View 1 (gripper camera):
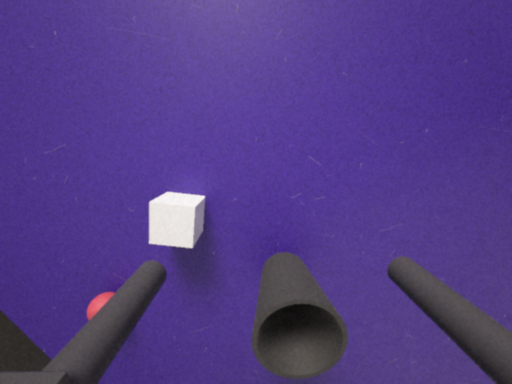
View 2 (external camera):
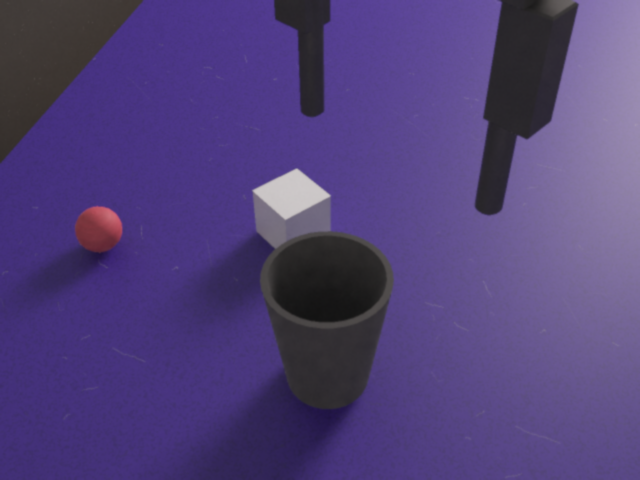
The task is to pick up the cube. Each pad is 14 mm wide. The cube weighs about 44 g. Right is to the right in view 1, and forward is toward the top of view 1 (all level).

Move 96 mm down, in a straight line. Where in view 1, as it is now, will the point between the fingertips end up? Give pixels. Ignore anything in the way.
[266, 211]

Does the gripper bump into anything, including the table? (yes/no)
yes

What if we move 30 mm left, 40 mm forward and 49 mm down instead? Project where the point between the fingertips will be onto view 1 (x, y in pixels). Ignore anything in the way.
[227, 177]

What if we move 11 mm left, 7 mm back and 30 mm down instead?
[255, 252]

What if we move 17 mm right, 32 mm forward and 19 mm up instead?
[326, 222]

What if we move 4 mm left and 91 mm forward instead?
[272, 72]
